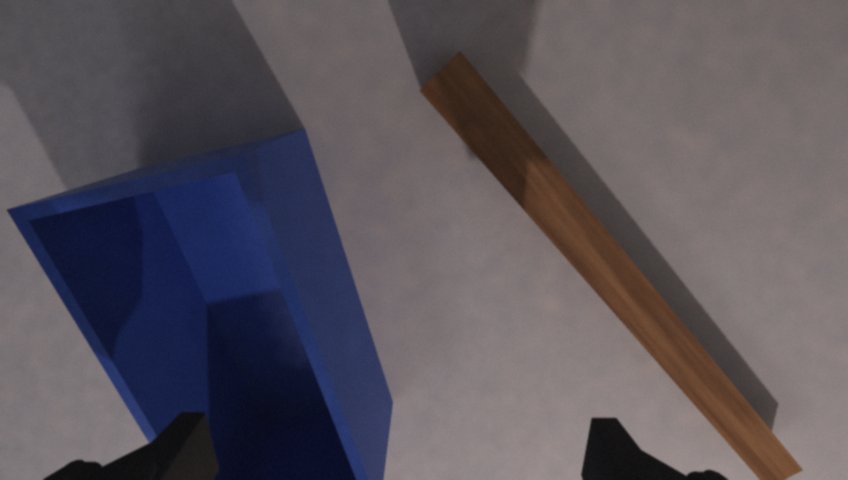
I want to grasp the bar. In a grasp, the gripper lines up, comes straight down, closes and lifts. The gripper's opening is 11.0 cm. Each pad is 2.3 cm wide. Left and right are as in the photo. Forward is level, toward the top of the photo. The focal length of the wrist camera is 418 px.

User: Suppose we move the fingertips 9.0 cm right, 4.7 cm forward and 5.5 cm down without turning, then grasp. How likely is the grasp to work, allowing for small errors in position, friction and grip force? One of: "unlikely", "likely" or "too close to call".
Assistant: likely

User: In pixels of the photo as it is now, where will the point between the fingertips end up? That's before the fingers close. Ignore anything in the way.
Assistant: (647, 231)

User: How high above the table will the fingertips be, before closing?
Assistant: 0.8 cm
